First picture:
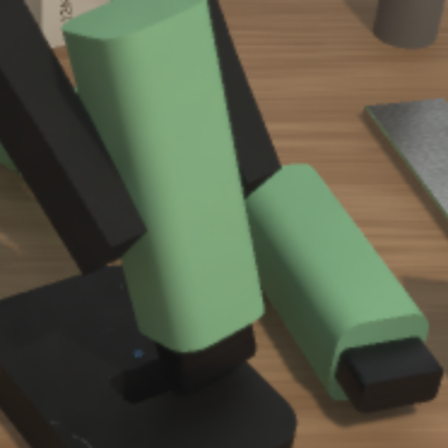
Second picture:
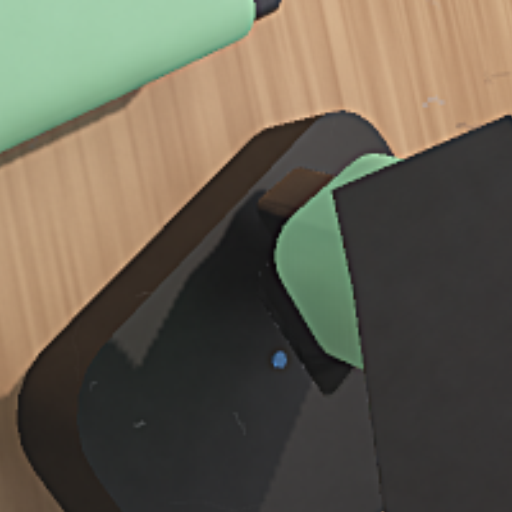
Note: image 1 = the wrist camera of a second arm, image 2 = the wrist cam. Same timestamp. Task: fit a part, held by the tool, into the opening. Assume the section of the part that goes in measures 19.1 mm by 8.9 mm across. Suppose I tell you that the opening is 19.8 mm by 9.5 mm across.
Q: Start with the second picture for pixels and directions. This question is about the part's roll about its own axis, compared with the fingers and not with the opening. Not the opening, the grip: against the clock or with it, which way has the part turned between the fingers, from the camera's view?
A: against

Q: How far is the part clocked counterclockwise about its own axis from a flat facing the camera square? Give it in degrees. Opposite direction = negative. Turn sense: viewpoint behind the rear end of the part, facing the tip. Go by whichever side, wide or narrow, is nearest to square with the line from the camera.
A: -36

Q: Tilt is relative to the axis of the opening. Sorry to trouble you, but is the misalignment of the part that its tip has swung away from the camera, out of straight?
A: Yes

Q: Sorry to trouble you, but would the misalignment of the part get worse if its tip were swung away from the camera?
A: Yes

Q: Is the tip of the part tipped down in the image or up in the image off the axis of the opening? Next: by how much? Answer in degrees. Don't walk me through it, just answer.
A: 16° up

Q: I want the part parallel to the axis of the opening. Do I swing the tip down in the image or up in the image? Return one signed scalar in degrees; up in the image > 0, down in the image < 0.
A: -16

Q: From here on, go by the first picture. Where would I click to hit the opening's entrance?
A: [158, 376]

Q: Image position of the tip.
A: [211, 367]

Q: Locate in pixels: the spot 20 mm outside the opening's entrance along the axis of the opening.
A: [165, 296]

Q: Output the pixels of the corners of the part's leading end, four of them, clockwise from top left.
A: [164, 380], [234, 341], [258, 353], [187, 393]

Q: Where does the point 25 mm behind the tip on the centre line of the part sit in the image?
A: [186, 256]

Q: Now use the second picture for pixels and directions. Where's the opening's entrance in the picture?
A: [310, 320]

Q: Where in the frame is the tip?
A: [306, 238]

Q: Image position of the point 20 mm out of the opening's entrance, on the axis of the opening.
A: [427, 311]

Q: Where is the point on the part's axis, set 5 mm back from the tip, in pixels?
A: [329, 246]

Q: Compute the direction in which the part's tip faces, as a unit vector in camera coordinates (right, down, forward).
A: [-0.50, -0.12, 0.86]

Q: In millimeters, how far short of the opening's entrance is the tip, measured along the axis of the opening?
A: 2.4 mm

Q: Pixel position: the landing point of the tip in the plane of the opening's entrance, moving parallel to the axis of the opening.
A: [294, 240]

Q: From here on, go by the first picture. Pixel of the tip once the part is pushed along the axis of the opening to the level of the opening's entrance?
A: [210, 375]

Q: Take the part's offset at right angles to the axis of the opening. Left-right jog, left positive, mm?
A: 10.6 mm
